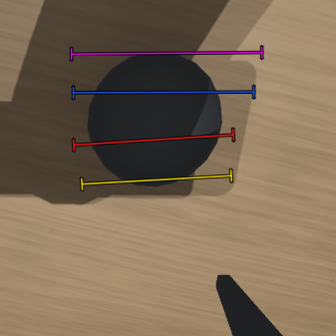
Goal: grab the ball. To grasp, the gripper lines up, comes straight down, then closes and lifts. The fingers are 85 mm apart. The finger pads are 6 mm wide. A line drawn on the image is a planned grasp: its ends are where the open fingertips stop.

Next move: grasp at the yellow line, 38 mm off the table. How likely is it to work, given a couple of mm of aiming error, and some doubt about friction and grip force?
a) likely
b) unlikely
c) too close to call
b
